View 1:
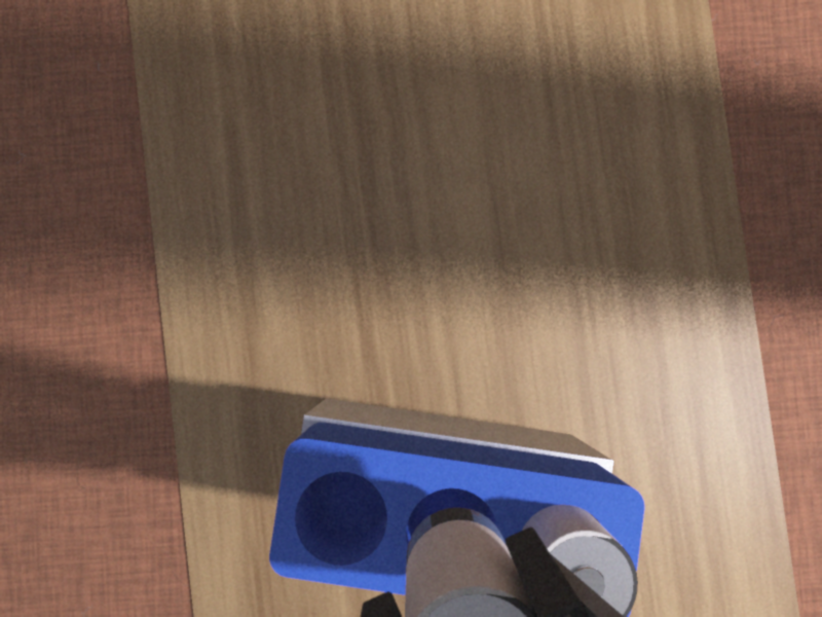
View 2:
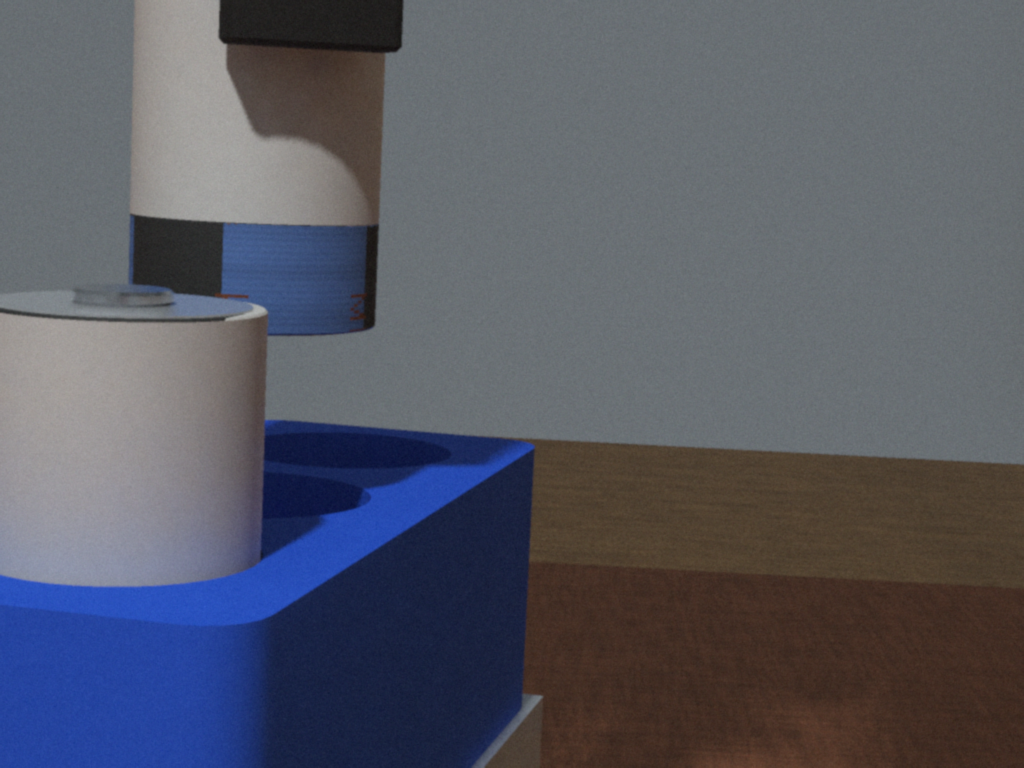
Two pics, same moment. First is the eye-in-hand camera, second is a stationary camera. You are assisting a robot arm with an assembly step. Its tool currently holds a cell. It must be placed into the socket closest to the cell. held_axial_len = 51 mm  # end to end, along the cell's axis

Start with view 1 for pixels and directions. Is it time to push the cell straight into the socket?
Yes. It's lined up and straight, so push it straight in.
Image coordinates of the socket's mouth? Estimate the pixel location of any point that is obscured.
(452, 534)
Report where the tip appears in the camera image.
(456, 558)
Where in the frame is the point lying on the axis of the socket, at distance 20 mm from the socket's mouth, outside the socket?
(457, 560)
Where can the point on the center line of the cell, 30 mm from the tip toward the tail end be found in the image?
(467, 610)
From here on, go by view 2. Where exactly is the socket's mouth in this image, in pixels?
(247, 493)
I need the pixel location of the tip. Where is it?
(252, 323)
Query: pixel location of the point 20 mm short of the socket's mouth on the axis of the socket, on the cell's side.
(252, 307)
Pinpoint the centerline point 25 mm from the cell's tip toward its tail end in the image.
(259, 85)
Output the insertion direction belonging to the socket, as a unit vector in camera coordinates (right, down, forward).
[-0.05, 0.99, 0.13]
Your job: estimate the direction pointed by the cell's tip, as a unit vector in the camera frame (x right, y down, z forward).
[-0.05, 0.99, 0.13]
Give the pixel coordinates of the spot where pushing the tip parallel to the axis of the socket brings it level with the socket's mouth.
(247, 493)
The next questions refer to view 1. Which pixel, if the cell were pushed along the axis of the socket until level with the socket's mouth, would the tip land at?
(452, 534)
